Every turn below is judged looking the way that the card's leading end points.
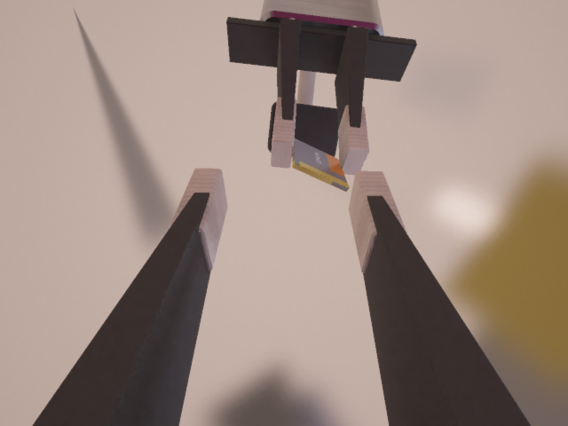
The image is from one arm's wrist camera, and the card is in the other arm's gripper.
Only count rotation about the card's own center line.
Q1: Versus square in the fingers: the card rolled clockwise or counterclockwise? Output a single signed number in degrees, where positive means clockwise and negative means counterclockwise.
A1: -20

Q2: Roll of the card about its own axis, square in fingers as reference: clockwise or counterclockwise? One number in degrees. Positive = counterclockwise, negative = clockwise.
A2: 20
